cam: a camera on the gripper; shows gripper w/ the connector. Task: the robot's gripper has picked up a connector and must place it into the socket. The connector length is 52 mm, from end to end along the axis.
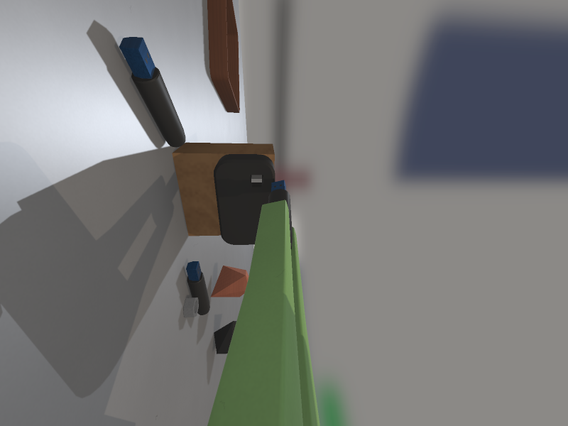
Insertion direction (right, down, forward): [-0.08, -0.48, 0.87]
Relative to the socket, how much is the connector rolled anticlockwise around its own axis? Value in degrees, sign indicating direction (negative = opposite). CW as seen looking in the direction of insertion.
16
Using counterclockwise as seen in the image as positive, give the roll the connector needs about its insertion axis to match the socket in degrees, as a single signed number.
-16
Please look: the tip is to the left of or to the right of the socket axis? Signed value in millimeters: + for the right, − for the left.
13.9
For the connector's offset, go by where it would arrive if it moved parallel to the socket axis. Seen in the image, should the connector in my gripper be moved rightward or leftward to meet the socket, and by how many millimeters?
Leftward, 13.9 mm
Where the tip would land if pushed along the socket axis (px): (279, 185)
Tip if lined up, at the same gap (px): (256, 181)
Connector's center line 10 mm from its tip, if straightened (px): (280, 192)
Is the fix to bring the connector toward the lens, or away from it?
Toward the lens, 3.6 mm.
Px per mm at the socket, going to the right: 1.6
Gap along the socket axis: 0.9 mm
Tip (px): (279, 185)
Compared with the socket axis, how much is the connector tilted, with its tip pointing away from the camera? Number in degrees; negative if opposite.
-9
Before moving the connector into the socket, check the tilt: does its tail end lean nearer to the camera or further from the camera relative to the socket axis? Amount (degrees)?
9 deg further
